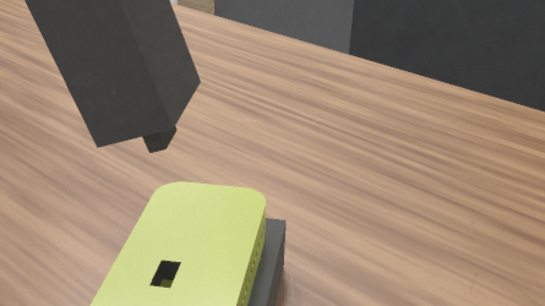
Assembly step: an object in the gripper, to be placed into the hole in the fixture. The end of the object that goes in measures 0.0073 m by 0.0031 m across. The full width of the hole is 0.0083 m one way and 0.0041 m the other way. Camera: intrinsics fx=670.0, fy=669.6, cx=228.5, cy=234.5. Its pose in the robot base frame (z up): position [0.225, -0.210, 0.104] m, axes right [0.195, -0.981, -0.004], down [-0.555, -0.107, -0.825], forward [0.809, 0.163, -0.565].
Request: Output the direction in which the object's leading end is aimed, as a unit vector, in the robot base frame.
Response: [0.02, -0.33, -0.94]
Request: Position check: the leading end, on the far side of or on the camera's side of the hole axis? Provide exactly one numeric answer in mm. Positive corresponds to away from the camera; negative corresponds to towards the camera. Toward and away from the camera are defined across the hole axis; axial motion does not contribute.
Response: 0.2
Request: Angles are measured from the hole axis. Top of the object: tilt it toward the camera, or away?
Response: Toward
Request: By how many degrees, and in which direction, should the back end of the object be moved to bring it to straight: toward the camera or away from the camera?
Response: 5°, toward the camera
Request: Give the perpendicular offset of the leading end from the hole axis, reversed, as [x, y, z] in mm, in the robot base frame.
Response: [-0.6, 1.2, 0.0]
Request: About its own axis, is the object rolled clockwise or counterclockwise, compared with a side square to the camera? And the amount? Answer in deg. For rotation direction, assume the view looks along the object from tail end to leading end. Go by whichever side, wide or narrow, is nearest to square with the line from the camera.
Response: 25 deg clockwise
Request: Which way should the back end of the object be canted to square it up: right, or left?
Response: It should be canted right.
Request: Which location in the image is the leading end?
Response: (163, 141)
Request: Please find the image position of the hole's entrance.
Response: (165, 273)
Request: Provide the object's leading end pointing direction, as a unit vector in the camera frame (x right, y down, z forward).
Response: [0.33, 0.80, 0.49]
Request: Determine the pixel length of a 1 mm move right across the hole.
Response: 5.2
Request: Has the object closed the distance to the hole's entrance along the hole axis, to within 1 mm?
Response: No
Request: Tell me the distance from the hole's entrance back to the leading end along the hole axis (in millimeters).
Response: 28.0
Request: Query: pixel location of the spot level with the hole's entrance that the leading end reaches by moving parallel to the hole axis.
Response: (172, 272)
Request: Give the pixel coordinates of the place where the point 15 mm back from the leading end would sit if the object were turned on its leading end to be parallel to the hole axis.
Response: (158, 55)
